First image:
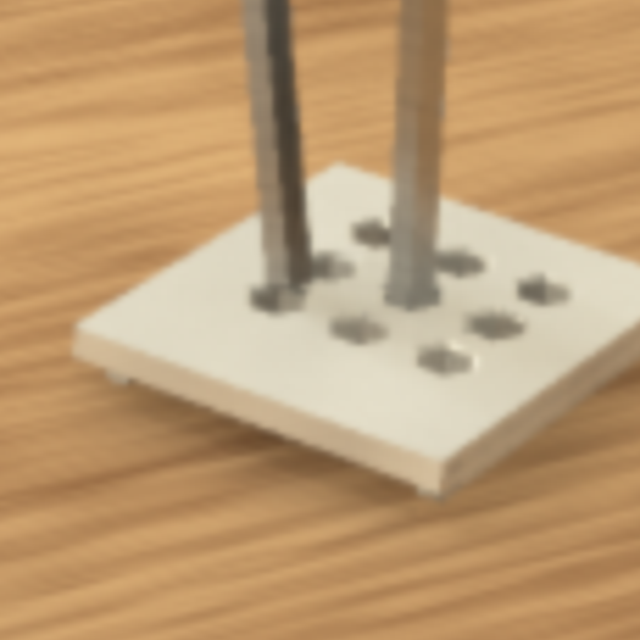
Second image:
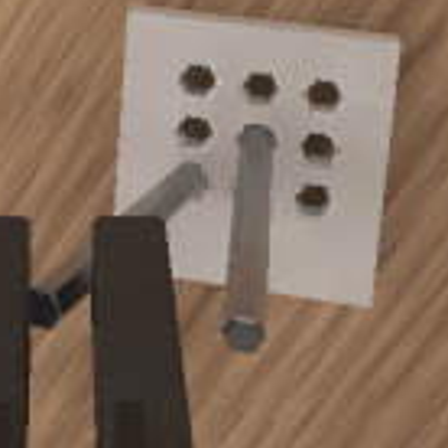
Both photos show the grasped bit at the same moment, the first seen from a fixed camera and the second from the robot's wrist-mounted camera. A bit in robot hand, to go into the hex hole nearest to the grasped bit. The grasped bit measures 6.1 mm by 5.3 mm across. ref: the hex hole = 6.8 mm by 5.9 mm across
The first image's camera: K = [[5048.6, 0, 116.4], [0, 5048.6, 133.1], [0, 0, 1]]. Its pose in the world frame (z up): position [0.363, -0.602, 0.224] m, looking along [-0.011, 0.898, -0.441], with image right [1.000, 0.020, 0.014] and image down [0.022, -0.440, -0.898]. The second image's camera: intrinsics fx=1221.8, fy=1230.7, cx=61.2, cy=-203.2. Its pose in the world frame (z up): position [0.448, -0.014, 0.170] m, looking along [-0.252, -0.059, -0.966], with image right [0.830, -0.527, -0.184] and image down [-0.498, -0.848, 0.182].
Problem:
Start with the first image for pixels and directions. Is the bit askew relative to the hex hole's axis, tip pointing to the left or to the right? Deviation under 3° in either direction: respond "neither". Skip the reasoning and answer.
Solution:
right
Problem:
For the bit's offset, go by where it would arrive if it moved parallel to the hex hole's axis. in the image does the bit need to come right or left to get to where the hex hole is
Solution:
left
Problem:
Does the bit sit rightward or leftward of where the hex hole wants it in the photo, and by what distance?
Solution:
Rightward, 1.4 mm
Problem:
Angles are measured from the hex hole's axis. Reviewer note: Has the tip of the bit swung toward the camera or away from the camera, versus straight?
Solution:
The tip has swung 16° toward the camera.
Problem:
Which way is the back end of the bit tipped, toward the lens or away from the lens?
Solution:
Away from the lens
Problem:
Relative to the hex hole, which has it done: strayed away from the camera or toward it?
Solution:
away
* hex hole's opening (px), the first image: [277, 298]
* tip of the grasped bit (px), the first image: [290, 285]
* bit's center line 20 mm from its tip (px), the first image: [275, 110]
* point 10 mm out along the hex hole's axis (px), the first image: [279, 219]
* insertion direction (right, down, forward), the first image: [-0.01, 0.90, 0.44]
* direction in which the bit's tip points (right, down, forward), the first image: [0.09, 0.98, 0.17]
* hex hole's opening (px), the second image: [190, 184]
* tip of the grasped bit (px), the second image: [192, 176]
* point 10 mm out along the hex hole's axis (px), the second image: [186, 212]
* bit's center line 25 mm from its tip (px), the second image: [145, 217]
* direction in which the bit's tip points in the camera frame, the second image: [0.41, 0.00, 0.91]
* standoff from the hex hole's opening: 0.9 mm
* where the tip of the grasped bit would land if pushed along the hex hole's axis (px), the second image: [192, 174]
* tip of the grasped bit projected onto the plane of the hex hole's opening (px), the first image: [290, 292]
